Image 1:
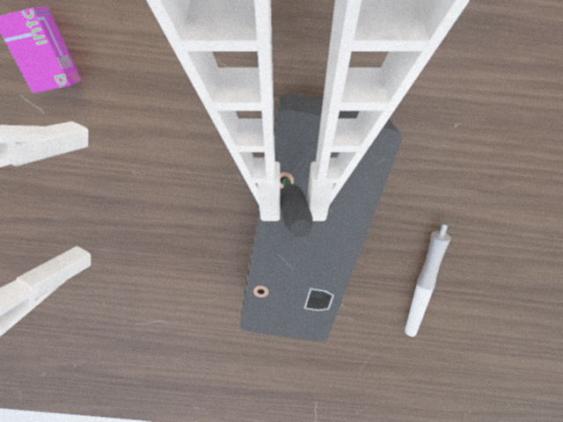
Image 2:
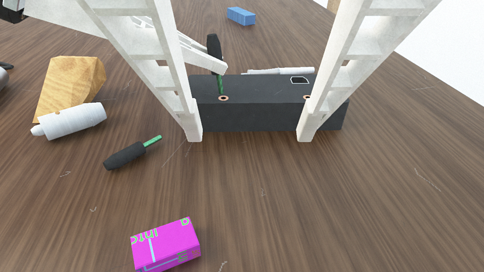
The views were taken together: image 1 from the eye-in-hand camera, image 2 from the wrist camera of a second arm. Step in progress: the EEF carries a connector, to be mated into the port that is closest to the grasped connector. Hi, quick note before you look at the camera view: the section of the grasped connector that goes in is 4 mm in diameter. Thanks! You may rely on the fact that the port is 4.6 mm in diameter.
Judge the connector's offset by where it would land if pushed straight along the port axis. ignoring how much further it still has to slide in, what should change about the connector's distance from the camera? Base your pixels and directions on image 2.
make it closer
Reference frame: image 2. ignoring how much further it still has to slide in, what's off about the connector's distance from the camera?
it's too far
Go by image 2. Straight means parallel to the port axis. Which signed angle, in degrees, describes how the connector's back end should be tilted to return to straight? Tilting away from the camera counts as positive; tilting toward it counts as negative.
-5°
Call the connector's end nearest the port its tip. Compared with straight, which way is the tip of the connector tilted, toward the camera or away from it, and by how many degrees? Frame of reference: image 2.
Toward the camera, 5°
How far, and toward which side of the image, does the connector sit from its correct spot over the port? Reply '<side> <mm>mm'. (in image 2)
left 2mm
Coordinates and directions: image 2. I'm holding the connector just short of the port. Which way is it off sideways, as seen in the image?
Left.
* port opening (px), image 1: [284, 180]
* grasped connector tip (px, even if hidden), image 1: [286, 181]
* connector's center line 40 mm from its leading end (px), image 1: [298, 219]
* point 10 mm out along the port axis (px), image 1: [284, 190]
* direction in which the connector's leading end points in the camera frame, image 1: [-0.09, -0.41, 0.91]
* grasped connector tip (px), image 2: [221, 93]
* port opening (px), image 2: [223, 98]
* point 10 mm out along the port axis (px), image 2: [223, 87]
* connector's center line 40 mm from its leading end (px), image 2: [213, 45]
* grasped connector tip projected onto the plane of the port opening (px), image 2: [221, 97]
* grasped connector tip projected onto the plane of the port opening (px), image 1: [286, 177]
